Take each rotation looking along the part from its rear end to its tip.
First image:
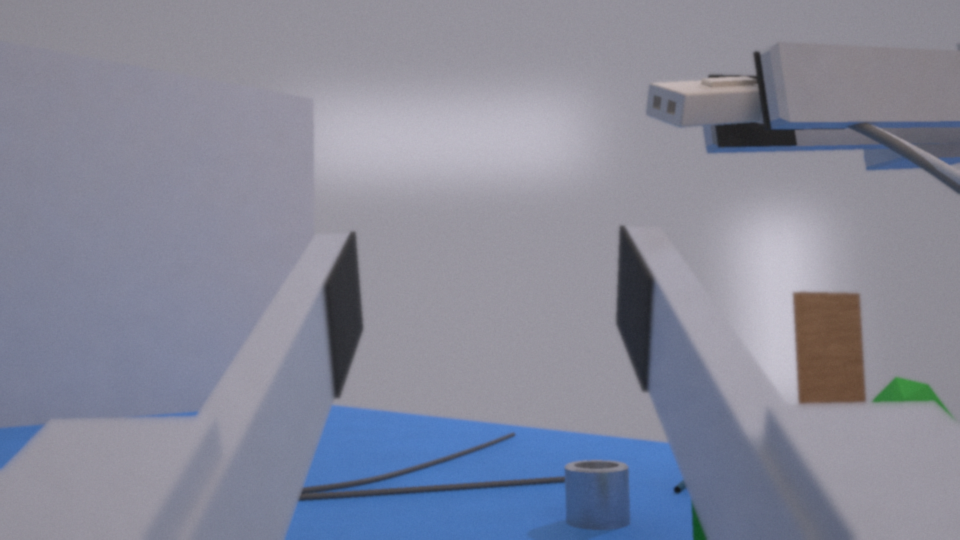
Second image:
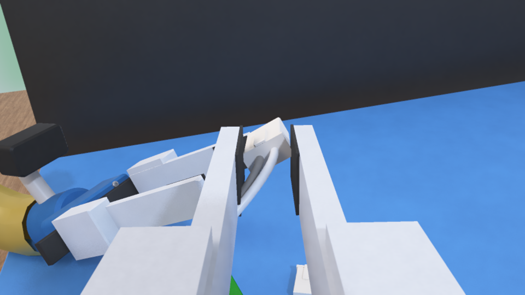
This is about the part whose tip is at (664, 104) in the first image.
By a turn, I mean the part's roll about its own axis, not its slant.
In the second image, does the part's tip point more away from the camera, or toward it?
away
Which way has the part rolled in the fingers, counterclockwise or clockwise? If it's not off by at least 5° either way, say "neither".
counterclockwise
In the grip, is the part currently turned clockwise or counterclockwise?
counterclockwise
